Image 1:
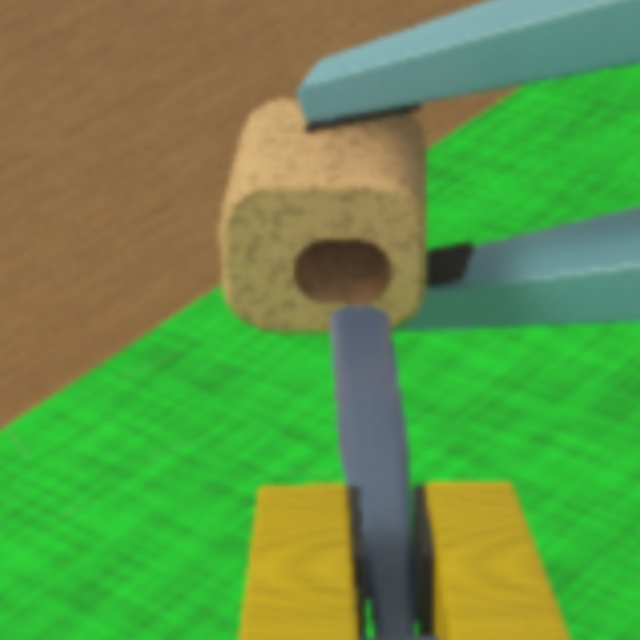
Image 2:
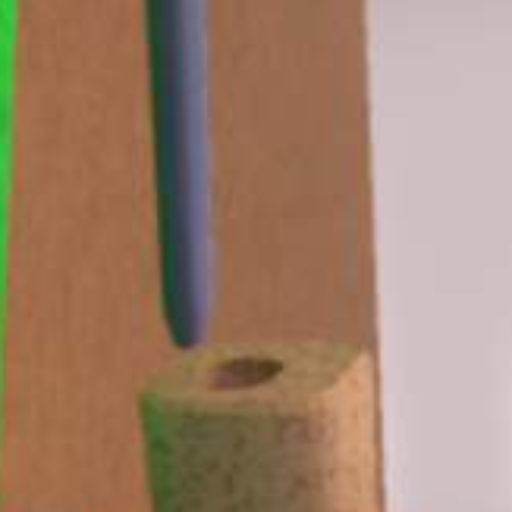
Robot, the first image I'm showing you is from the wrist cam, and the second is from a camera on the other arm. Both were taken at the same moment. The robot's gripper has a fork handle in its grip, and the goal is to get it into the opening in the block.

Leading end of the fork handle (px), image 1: [359, 313]
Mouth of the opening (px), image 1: [342, 272]
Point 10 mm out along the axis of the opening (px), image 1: [340, 300]
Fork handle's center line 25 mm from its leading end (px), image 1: [366, 377]
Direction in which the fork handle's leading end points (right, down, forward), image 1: [-0.01, -0.42, 0.91]
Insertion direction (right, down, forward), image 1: [0.05, -0.49, 0.87]
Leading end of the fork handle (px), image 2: [189, 342]
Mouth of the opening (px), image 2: [237, 373]
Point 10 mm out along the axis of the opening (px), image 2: [229, 282]
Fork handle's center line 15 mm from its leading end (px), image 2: [183, 200]
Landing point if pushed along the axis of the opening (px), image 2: [192, 378]
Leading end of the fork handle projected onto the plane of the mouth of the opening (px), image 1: [359, 302]
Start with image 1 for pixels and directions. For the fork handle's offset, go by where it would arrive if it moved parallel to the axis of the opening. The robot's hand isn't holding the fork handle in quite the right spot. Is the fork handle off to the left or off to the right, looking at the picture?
It's off to the right.
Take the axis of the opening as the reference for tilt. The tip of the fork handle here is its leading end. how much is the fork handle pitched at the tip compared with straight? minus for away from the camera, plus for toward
-5°
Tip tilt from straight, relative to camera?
5° away from the camera.
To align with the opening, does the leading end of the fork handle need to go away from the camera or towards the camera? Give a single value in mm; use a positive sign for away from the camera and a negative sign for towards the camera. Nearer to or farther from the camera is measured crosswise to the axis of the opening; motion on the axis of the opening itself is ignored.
-4.2
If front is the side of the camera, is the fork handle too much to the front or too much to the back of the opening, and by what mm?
Too much to the back, 4.2 mm.
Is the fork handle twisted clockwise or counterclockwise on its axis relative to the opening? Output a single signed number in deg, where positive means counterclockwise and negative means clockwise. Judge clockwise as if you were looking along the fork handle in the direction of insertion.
0
